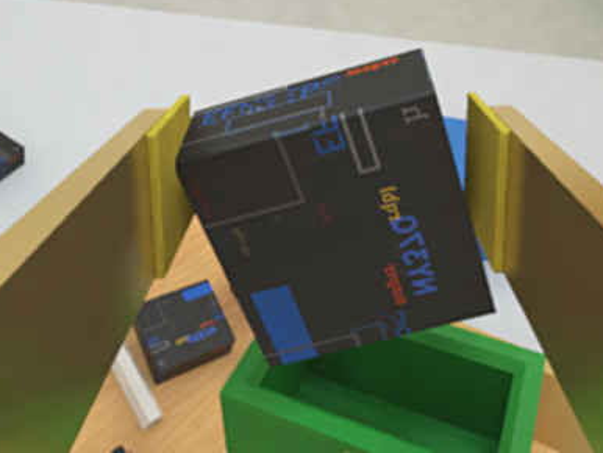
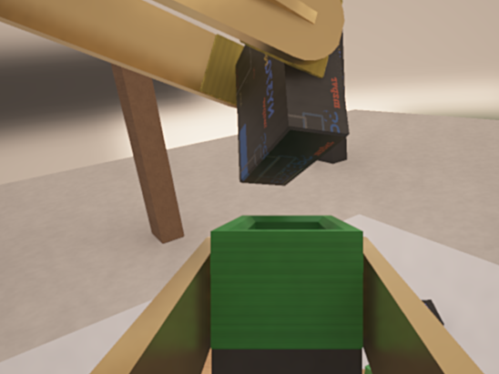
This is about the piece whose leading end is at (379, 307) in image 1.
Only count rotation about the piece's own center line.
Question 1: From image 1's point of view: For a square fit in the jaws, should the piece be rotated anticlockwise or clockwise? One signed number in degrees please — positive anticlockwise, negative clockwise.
1
